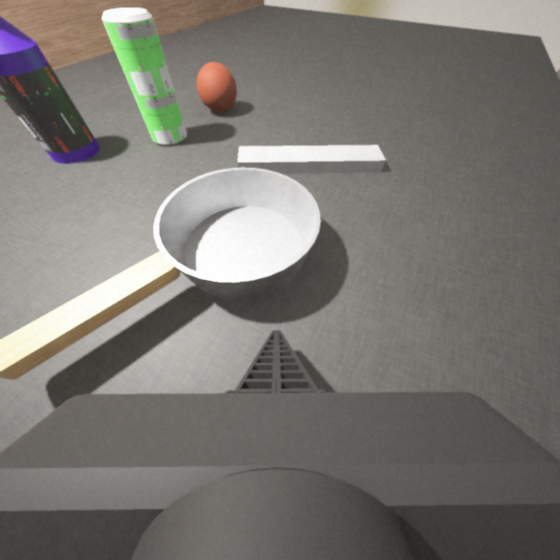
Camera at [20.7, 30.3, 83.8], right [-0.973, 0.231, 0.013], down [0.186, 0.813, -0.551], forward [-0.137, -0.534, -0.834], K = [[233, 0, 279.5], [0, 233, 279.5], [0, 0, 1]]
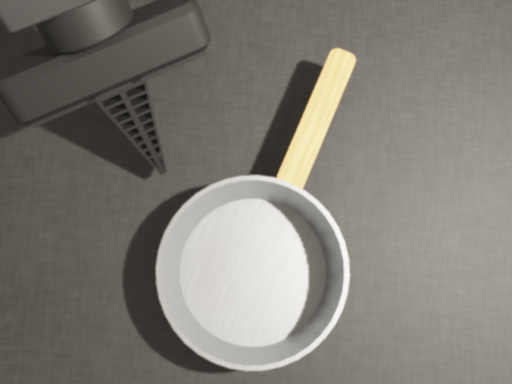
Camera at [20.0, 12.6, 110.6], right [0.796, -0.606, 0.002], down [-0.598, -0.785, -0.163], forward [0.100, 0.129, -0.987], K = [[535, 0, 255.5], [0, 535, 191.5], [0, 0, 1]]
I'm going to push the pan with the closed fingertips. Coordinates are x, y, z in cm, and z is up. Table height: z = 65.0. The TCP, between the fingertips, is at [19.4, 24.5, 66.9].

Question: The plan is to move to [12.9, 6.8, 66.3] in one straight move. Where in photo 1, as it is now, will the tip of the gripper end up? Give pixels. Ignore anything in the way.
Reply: [296, 189]

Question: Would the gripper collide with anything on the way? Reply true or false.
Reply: true

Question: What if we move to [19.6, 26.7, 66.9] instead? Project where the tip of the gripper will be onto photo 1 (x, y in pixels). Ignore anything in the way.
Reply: [280, 369]

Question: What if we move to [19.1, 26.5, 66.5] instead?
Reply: [286, 365]

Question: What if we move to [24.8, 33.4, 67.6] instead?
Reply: [209, 532]

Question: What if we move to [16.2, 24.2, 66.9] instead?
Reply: [315, 325]

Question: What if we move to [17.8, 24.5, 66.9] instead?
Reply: [297, 333]
